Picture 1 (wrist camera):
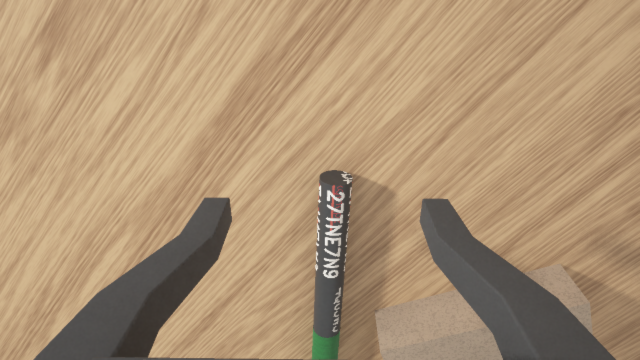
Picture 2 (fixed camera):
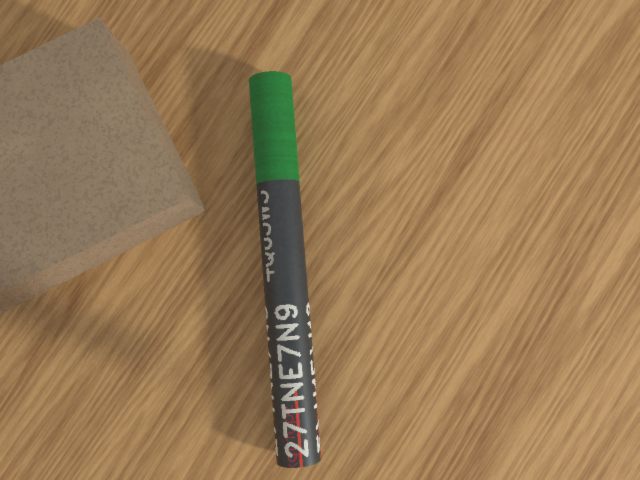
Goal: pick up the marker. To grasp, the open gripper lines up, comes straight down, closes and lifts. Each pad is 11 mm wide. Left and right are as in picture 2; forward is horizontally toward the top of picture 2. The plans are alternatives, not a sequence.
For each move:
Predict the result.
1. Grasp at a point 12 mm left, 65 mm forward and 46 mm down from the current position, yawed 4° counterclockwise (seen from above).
It slips out as the fingers close.
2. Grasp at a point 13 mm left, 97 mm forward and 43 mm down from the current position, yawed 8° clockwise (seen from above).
A finger hits the sponge on the way in.
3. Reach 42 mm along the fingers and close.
The fingers miss it, and close on air.
